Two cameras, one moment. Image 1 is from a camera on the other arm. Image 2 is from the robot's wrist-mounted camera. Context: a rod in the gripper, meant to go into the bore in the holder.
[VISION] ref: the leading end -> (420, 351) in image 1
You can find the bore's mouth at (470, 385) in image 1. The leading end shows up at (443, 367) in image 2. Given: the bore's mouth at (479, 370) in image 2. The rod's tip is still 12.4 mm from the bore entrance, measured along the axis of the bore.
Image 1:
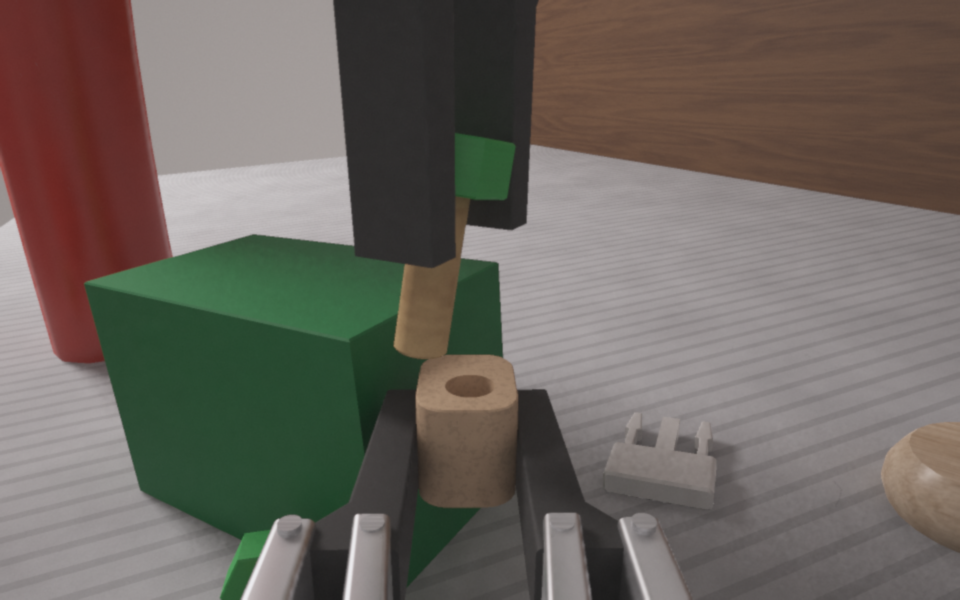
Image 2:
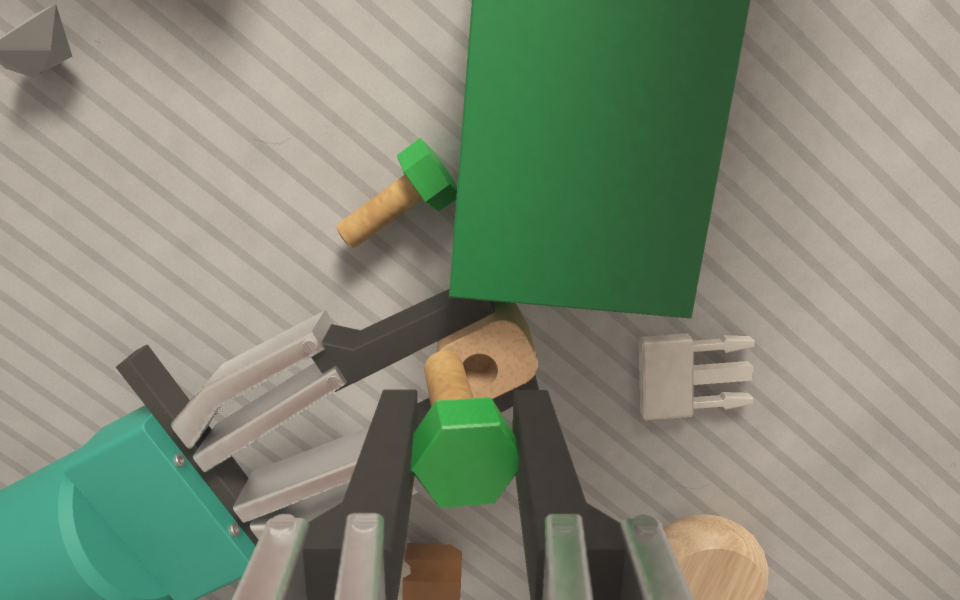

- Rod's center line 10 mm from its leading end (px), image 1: (426, 309)
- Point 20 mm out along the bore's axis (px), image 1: (470, 310)
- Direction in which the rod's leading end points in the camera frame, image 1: [-0.15, 0.96, 0.23]
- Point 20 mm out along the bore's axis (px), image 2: (480, 398)
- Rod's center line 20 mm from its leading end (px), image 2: (452, 401)
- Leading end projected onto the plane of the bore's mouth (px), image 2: (444, 351)
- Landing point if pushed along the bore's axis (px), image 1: (421, 398)
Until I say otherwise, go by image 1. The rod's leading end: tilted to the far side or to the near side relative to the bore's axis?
Near side
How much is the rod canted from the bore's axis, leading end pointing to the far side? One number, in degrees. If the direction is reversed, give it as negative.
-6
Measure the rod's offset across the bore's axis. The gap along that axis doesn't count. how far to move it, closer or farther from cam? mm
farther, 6.4 mm
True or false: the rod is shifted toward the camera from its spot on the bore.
True
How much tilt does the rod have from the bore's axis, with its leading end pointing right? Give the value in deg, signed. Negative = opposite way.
-9
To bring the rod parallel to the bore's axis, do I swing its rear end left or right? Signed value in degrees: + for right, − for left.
-9
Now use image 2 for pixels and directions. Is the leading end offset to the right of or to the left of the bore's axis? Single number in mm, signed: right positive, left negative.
-11.6
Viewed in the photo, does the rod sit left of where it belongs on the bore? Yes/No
Yes
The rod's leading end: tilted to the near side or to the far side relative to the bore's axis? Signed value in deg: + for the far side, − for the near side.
-5
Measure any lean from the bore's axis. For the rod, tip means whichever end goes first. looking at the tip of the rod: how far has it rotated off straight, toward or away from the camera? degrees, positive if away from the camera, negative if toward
-5°
